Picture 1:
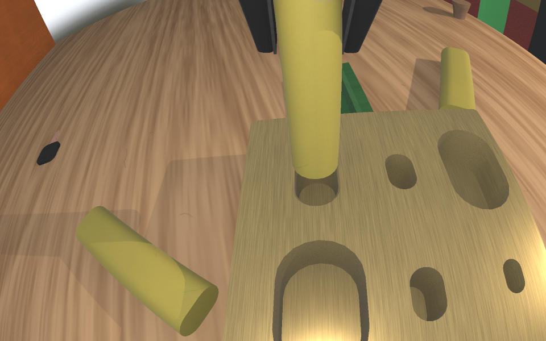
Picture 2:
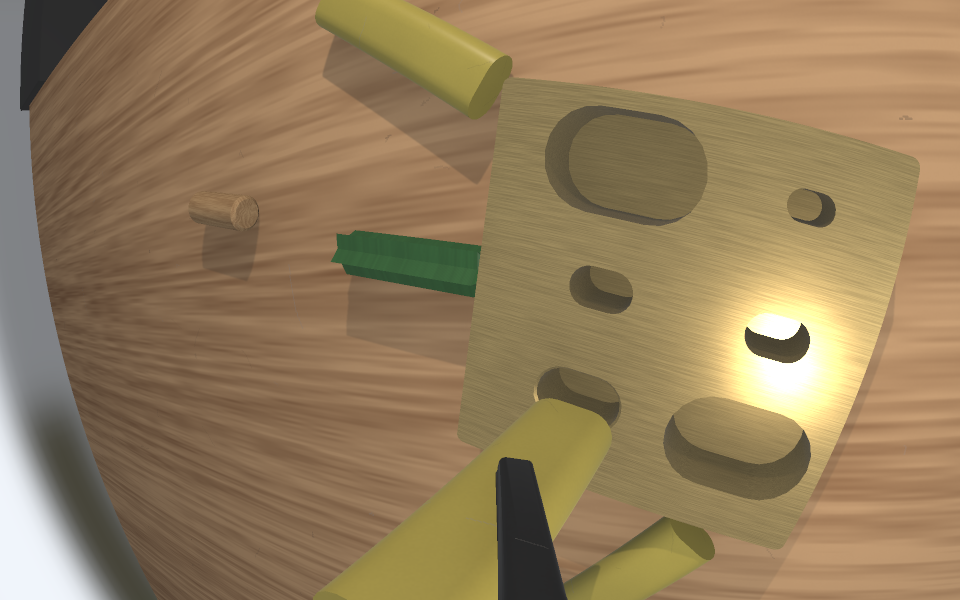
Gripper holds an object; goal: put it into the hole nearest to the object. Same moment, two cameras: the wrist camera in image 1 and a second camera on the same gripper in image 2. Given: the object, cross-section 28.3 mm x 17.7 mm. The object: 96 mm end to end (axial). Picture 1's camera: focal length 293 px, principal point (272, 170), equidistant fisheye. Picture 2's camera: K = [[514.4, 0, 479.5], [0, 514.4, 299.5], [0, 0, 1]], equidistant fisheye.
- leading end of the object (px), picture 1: (314, 151)
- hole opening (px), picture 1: (315, 176)
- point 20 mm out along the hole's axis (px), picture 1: (313, 145)
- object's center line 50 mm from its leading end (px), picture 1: (309, 31)
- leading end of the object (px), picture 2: (568, 430)
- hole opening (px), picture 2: (576, 400)
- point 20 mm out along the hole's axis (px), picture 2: (556, 425)
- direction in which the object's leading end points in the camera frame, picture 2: [0.47, -0.19, 0.86]
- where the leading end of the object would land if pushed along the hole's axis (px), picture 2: (587, 403)
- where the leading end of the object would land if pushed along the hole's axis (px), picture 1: (316, 183)
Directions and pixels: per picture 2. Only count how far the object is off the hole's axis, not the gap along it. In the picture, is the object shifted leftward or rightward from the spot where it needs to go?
It's shifted rightward.
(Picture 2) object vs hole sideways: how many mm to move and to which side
4.1 mm, left
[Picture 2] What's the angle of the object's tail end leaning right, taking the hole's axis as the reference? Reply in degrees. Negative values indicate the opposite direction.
0
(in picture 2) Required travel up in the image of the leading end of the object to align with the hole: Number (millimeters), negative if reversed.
0.3
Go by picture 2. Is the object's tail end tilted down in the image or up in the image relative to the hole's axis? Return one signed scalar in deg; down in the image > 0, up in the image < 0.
-2
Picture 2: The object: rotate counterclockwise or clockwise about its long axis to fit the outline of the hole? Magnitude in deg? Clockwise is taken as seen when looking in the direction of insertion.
0°
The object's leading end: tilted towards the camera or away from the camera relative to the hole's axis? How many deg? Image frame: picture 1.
0°
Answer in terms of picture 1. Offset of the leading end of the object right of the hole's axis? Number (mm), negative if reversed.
0.2
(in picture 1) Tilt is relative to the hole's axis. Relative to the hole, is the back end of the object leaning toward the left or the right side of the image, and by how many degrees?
Toward the right side, 2 degrees
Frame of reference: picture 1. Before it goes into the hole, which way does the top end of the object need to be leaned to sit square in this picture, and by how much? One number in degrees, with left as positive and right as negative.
2°
